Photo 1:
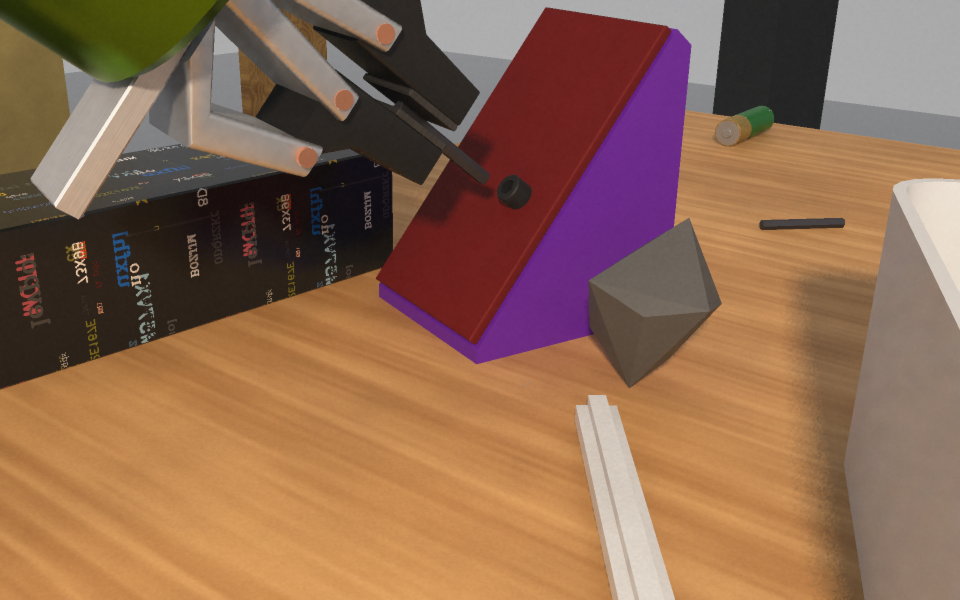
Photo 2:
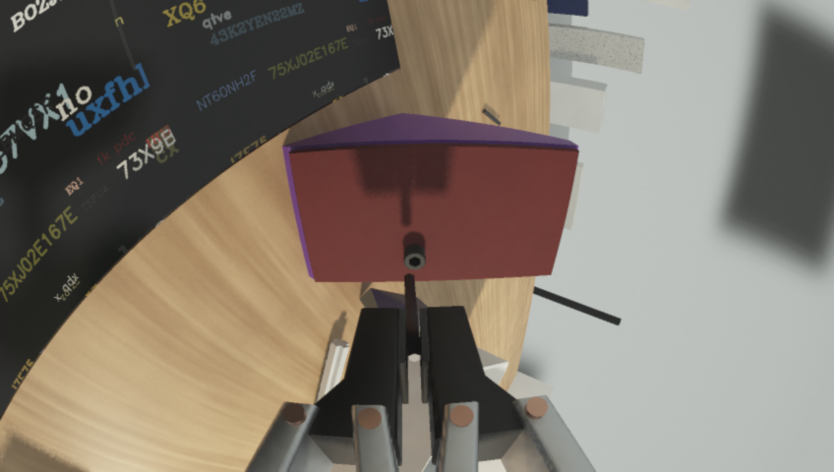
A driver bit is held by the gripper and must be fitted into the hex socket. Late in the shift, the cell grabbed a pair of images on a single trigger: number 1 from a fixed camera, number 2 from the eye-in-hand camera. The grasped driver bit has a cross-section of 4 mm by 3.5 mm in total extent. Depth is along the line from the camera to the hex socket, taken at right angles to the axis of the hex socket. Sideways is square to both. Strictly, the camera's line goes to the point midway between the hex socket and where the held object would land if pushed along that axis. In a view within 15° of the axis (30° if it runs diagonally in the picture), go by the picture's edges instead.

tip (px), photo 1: [485, 179]
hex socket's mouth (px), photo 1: [507, 186]
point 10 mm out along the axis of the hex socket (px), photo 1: [483, 168]
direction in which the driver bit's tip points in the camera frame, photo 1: [0.64, 0.45, 0.62]
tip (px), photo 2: [409, 277]
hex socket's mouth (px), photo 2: [414, 261]
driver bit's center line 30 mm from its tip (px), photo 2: [413, 346]
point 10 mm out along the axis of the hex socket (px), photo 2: [415, 279]
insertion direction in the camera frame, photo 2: [-0.03, -0.52, 0.85]
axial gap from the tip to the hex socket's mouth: 0.0080 m
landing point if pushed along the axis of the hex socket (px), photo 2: [409, 263]
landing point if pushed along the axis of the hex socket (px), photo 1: [504, 193]

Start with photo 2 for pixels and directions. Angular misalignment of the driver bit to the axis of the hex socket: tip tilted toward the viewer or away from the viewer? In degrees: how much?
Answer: away, 0.5°

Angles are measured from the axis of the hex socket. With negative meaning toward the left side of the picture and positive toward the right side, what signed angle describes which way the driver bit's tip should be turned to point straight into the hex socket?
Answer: +1.8°
